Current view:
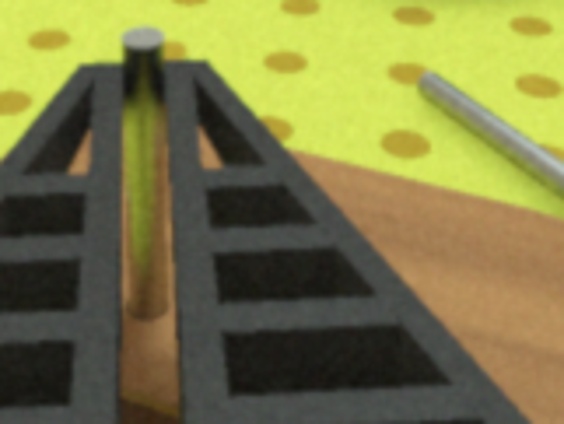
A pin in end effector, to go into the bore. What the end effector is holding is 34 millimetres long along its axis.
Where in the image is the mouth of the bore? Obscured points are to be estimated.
(147, 305)
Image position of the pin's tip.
(148, 304)
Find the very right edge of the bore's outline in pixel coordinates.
(169, 304)
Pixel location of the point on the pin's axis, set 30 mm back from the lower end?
(143, 73)
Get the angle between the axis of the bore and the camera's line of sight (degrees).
49°
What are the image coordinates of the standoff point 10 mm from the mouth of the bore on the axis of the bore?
(146, 232)
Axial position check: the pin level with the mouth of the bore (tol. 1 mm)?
yes
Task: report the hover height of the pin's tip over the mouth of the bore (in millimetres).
0 mm
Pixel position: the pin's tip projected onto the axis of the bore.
(147, 304)
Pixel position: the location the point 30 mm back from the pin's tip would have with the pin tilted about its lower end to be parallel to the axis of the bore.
(143, 73)
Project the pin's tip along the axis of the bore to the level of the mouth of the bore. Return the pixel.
(148, 305)
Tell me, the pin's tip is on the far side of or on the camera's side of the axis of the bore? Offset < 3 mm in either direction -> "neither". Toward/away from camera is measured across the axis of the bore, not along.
neither
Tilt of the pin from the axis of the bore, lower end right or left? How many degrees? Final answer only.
0°
